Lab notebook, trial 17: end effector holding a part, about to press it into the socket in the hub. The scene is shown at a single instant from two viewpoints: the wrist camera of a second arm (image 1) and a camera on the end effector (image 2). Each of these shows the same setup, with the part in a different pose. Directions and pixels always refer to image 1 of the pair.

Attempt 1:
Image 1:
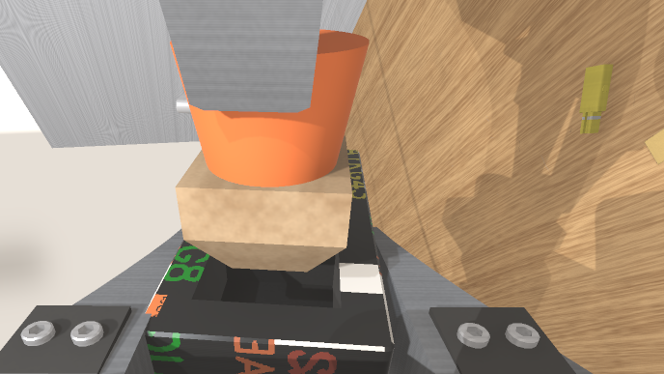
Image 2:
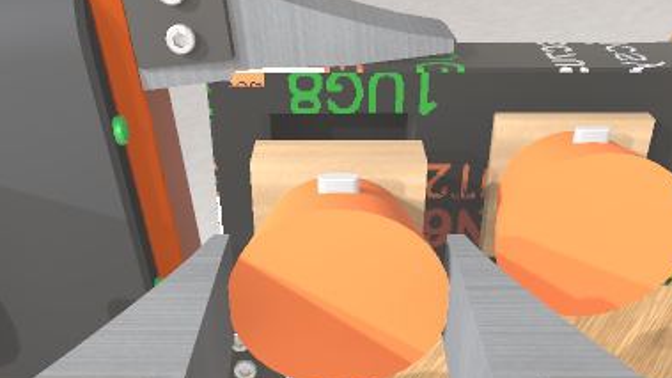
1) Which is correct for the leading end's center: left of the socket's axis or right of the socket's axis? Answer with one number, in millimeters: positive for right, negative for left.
0.0
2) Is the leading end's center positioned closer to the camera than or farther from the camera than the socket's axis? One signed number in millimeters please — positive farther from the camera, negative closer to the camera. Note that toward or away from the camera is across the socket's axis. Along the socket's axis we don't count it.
0.0
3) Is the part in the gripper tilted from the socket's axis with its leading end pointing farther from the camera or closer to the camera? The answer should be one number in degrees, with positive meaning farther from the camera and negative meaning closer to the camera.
0
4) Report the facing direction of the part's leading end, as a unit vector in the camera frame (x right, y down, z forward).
[0.00, 0.82, 0.58]

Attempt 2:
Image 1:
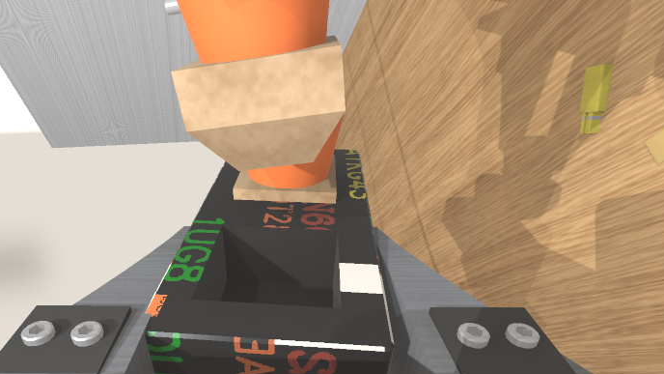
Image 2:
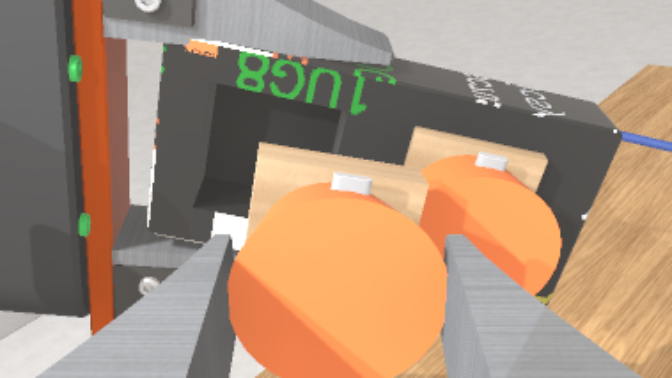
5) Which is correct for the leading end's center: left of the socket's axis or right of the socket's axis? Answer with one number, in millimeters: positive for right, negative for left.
1.3
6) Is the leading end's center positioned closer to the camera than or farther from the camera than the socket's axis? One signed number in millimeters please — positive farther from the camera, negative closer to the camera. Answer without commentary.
12.1
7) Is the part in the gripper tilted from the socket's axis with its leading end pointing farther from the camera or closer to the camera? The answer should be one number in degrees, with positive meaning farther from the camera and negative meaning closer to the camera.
-4
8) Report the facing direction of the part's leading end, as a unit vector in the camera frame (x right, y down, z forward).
[0.14, 0.85, 0.51]

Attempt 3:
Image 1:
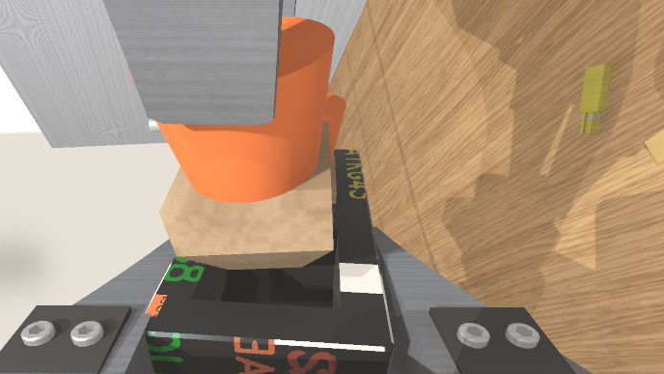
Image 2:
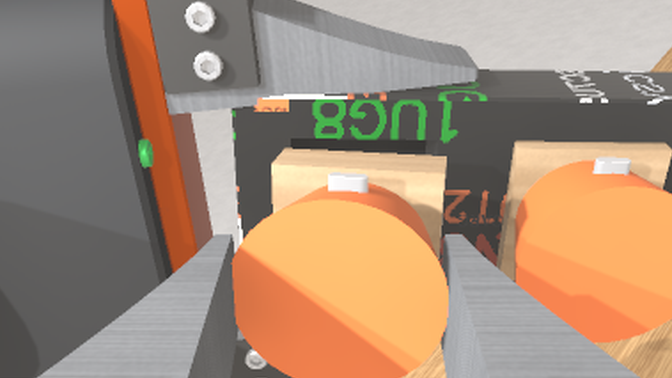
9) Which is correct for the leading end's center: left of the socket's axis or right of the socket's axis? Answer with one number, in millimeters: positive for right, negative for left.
-1.0
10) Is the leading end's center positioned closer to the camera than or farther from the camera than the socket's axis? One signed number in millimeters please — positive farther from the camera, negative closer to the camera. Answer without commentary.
2.1
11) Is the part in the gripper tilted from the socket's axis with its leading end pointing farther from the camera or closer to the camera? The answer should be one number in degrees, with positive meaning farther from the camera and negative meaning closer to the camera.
9
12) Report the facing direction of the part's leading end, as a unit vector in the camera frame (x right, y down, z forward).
[0.12, 0.72, 0.69]

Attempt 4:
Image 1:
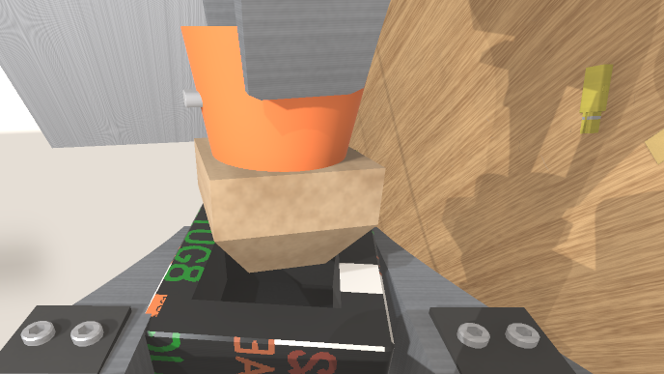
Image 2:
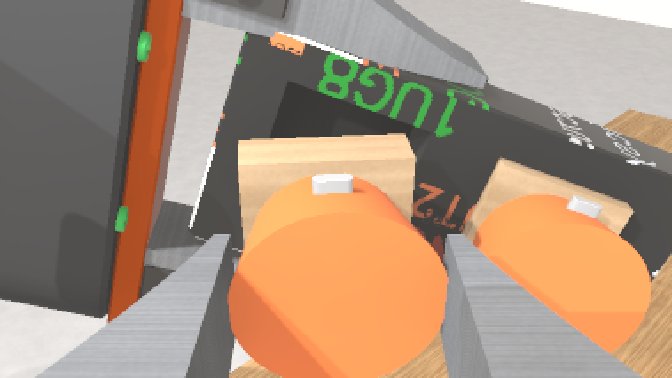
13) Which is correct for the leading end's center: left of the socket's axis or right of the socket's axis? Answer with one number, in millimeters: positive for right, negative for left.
1.0
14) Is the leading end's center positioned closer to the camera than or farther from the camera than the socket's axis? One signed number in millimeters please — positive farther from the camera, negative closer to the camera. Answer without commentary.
-2.9
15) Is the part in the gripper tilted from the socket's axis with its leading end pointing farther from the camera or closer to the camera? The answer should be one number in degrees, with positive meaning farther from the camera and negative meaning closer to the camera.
-6
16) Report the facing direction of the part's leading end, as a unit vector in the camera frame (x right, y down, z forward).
[-0.01, 0.87, 0.49]

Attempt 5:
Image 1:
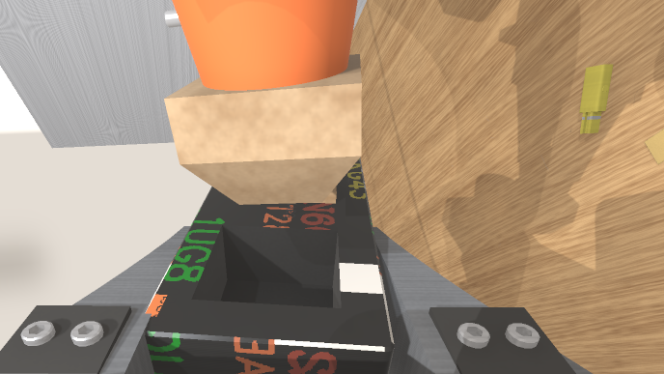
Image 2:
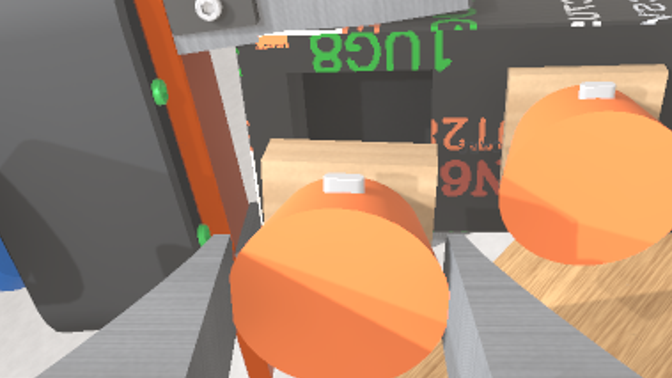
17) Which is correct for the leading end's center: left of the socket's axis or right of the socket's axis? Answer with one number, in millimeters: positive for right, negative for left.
2.6
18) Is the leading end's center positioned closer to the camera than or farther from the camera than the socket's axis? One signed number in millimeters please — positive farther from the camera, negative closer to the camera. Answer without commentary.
0.0
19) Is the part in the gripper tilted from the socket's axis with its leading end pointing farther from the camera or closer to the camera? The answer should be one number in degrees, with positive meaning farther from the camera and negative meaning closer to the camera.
-2
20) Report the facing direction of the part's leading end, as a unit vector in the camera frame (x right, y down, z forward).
[0.10, 0.83, 0.54]
